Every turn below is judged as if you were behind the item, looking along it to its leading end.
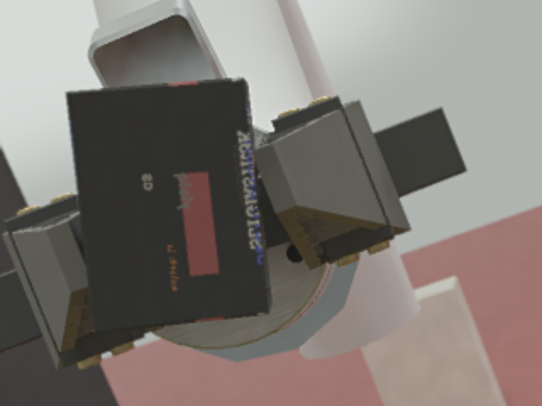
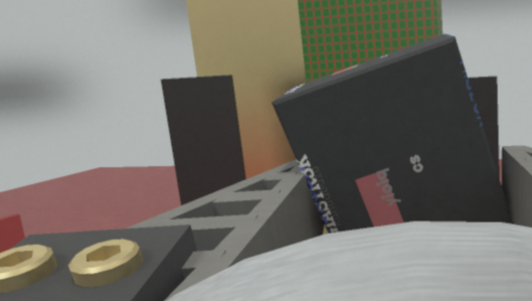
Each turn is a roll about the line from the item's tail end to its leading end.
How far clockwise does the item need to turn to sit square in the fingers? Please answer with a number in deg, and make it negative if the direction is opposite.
16

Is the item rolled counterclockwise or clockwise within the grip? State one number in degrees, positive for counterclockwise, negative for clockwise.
16
